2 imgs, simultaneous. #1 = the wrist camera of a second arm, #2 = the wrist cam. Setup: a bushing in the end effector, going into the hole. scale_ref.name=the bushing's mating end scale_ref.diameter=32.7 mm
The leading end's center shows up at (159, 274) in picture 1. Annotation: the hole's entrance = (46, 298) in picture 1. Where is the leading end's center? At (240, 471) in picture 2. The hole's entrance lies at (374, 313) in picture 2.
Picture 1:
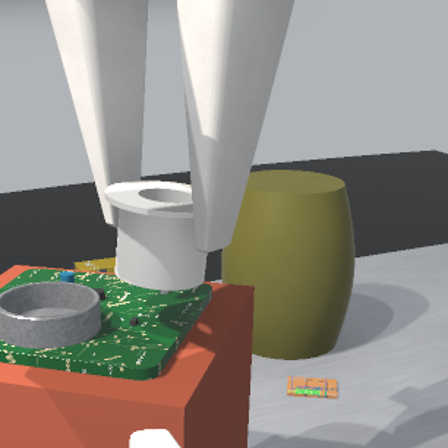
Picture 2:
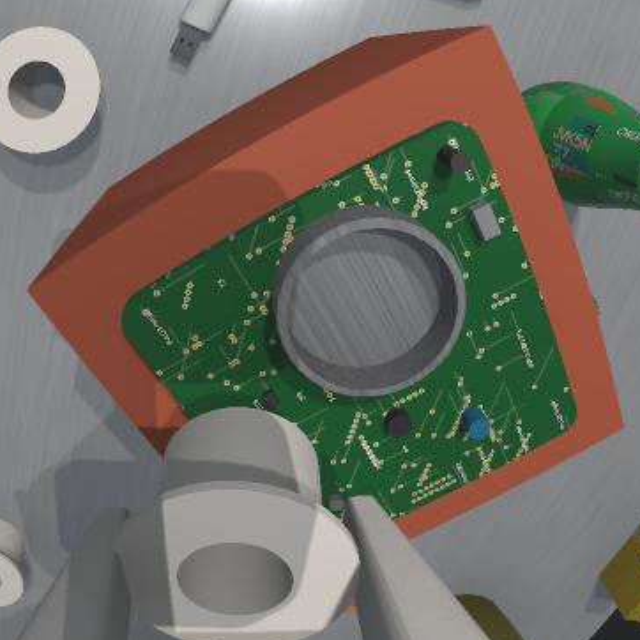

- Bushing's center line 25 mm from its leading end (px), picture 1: (165, 208)
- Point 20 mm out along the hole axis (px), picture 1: (43, 247)
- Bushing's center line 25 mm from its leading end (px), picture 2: (235, 561)
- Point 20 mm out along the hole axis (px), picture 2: (399, 358)
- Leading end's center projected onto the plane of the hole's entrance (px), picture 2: (239, 447)
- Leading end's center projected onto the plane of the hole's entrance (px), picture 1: (159, 296)
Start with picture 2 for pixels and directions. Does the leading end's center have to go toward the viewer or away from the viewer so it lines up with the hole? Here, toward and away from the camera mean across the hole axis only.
Toward
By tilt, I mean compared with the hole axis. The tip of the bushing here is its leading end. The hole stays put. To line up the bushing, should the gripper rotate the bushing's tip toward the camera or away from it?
Rotate the tip 3° away from the camera.
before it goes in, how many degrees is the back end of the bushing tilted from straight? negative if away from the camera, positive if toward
-3°
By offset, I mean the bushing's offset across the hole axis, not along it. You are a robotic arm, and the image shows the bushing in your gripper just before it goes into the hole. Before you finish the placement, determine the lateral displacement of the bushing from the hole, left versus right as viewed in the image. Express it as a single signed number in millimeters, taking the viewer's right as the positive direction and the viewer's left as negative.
-34 mm
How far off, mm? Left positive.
34 mm
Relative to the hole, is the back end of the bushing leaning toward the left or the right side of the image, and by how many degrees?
Toward the left side, 5 degrees
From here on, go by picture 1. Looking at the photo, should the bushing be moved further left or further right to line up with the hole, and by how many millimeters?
Further left, 42 mm
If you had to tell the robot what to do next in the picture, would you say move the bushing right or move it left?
I'd say move it left.
